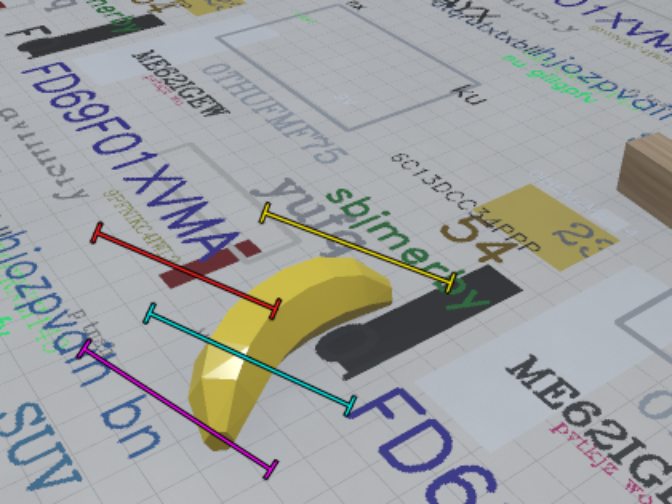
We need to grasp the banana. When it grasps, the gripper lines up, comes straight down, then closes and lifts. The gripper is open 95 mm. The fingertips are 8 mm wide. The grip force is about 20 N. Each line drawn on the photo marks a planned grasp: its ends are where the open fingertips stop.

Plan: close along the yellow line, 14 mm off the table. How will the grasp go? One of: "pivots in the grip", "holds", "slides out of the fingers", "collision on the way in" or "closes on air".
closes on air
